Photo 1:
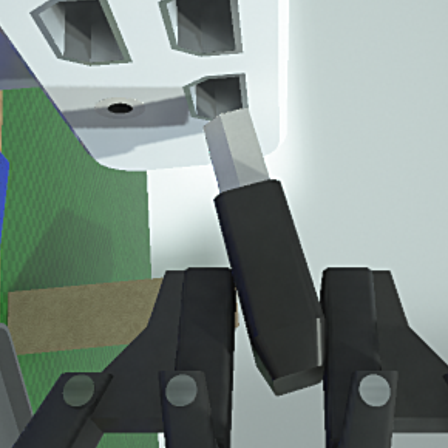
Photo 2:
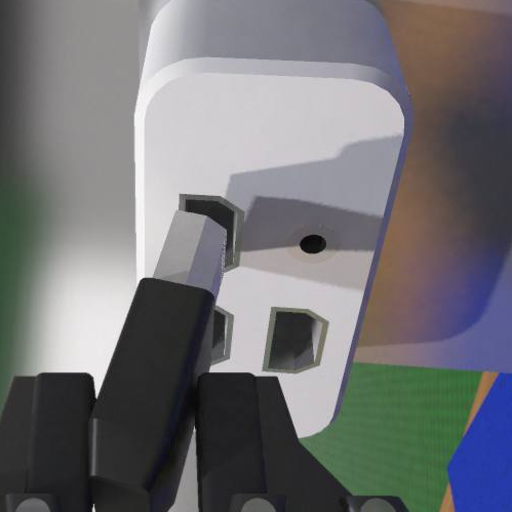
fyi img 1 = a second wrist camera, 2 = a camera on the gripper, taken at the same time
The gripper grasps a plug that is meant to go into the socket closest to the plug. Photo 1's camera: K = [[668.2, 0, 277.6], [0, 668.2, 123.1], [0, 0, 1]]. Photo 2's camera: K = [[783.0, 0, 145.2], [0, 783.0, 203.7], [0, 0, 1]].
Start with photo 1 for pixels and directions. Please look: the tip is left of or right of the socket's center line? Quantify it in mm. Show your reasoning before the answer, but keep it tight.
Tip at (228, 135), socket at (217, 99)
Gap along the axis ≈ 6.3 mm
Pushed straight in, it lands at (226, 106)
Its miss has a component of 8.7 px right
Scale that way ≈ 5.11 px/mm
Offset = 8.7 / 5.11 = 1.7 mm
Final answer: Right, 1.7 mm
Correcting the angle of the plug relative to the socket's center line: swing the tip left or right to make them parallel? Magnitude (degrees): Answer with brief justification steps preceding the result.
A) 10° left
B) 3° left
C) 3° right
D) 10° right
Tip at (228, 135)
30 mm back along its center line: (269, 280)
If it were straight, that would be at (239, 291)
The difference has a component of 30.6 px right
At about 5.74 px/mm, that's 30.6 / 5.74 = 5.3 mm
Its tail end leans asin(5.3 / 30) = 10° that way, so its tip points left
Final answer: D
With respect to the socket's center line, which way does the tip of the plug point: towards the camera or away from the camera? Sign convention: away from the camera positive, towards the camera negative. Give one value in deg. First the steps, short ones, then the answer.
If it were straight, the plug would be seen about 67° from end-on
It's seen about 60° from end-on
Its tail end leans 67 - 60 = 7° towards the camera, so its tip points away from the camera
Final answer: 7
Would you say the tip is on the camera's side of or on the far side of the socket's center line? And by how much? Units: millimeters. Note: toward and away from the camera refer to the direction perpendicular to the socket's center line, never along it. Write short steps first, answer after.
Photo 1: tip at (228, 135), socket at (217, 99)
Photo 2: tip at (200, 247), socket at (209, 237)
Let g be the gap along the axis, d the offset away from photo 1's camera, and s the offset to the right in photo 1
s ≈ 1.7 mm
In photo 1 it looks 7.1 mm out along the axis: 0.9 g + 0.44 d = 7.1
In photo 2 it looks 1.7 mm out along the axis: 0.67 g - 0.74 d - 0.05 s = 1.7
Solving: g = 6.3 mm, d = 3.3 mm
Final answer: Far side, 3.3 mm
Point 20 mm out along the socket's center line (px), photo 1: (223, 198)
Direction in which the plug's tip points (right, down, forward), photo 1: [-0.27, -0.82, 0.50]
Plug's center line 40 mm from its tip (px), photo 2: (136, 456)
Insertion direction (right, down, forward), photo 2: [0.09, -0.64, 0.77]
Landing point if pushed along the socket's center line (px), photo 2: (202, 223)
